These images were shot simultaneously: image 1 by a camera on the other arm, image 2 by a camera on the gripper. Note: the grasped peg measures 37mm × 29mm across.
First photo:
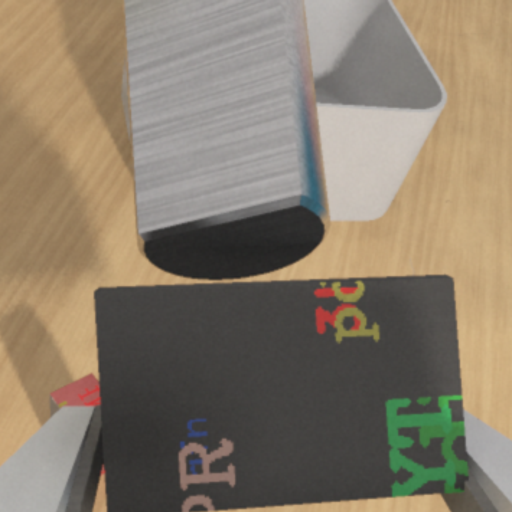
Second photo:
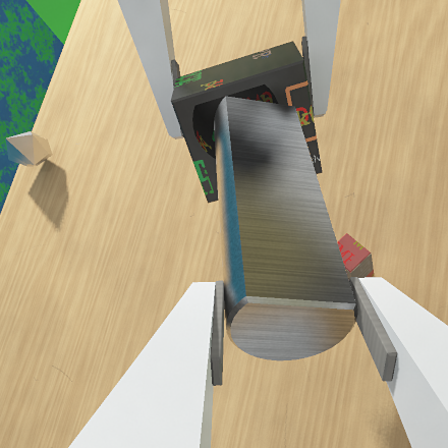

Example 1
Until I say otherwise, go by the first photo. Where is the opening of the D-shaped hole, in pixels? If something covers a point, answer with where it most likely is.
(279, 300)

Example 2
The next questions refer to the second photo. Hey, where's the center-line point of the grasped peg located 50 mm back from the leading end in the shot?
(267, 191)

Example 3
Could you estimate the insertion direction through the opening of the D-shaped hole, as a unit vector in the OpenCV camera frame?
[-0.03, -0.65, 0.76]

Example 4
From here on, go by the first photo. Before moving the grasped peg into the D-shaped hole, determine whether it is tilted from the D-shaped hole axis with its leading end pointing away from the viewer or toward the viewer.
Toward

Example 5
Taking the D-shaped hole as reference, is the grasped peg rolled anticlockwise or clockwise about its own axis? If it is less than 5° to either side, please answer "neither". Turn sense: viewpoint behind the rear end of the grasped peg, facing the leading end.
Clockwise

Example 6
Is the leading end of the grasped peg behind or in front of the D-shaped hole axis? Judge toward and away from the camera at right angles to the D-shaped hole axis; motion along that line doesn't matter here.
In front

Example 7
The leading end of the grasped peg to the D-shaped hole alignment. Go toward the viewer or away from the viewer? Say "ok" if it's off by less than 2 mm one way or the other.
Away

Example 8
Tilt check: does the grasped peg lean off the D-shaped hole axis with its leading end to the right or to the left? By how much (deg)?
Right, 2°

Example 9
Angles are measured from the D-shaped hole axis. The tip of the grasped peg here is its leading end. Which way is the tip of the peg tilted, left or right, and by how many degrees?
Right, 2 degrees

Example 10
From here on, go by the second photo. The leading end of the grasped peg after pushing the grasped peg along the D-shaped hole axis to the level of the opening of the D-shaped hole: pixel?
(253, 114)

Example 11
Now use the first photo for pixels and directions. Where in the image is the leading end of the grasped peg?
(233, 244)

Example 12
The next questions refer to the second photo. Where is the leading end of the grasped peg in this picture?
(255, 123)

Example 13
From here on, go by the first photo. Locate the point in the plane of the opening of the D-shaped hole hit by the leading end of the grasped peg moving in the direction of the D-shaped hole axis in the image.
(237, 300)

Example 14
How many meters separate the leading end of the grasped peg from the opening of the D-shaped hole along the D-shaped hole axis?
0.0109 m

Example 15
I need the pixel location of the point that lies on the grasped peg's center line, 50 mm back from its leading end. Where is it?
(213, 19)

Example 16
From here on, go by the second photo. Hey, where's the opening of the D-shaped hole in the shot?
(236, 122)

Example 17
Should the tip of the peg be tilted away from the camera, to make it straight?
Yes

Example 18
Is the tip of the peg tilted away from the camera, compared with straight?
No
